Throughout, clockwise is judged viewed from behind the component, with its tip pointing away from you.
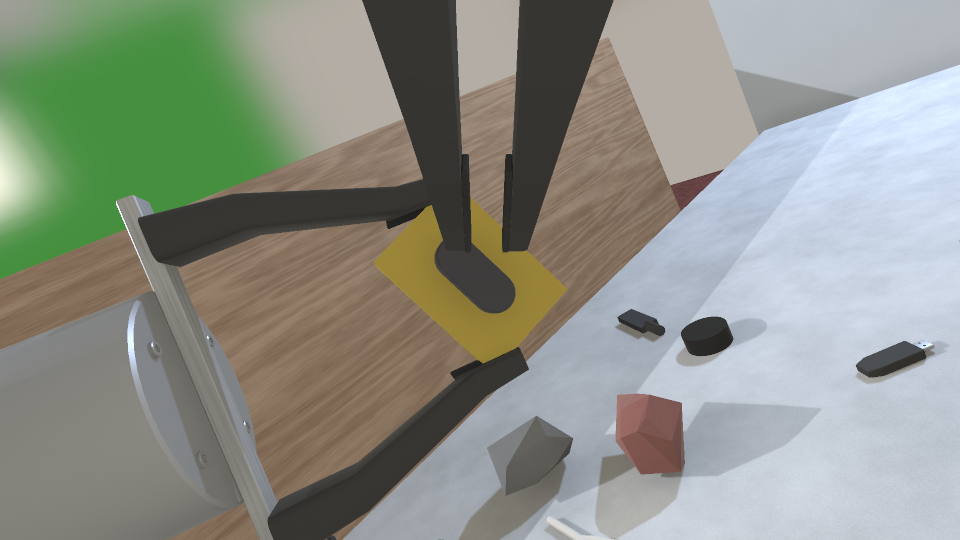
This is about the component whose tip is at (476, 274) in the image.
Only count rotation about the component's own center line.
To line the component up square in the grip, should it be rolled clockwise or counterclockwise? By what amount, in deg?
counterclockwise, 24 degrees
